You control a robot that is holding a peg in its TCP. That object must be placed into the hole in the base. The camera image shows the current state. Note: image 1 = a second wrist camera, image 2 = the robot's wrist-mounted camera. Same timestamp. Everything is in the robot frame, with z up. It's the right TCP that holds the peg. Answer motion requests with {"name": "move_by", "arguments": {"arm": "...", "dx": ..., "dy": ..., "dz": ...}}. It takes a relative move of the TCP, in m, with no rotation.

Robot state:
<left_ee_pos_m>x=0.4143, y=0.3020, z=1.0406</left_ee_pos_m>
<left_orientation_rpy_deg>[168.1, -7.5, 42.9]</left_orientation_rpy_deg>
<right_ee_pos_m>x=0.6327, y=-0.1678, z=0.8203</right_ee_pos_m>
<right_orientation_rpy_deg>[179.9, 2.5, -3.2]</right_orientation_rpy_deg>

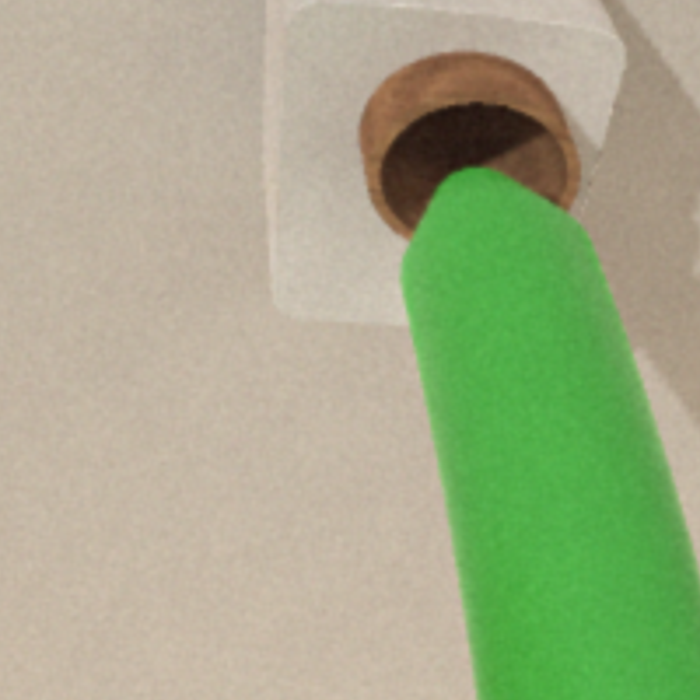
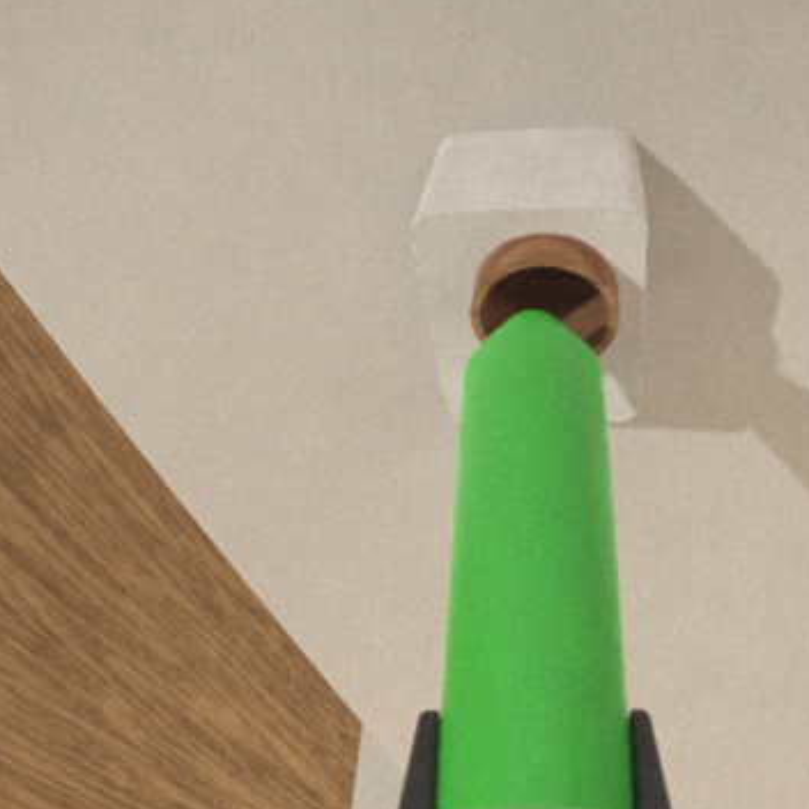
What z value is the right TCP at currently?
0.8203 m

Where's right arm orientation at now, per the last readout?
[179.9, 2.5, -3.2]

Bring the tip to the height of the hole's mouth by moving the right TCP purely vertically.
{"name": "move_by", "arguments": {"arm": "right", "dx": 0.0000, "dy": 0.0000, "dz": -0.0108}}
